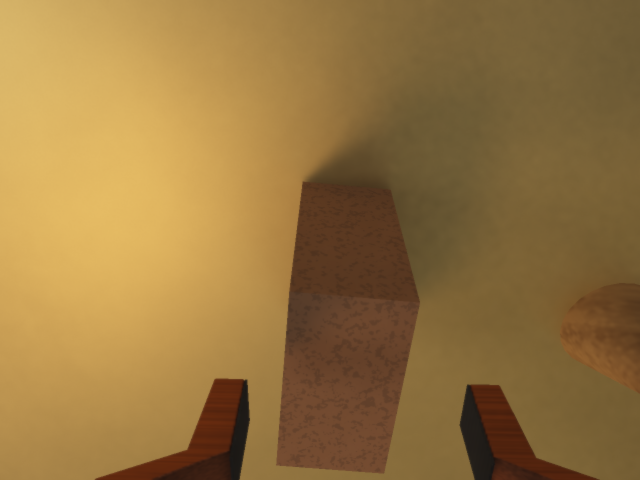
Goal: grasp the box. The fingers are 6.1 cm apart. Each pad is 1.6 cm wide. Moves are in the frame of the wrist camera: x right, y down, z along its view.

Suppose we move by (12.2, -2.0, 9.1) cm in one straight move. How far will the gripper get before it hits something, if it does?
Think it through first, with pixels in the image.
Path of the gripper's tip: (355, 402) to (611, 298)
Height above the table: 11.1 cm to 1.9 cm
After 3.6 cm, a finger hits the box at (342, 384).
Answer: About 3.6 cm
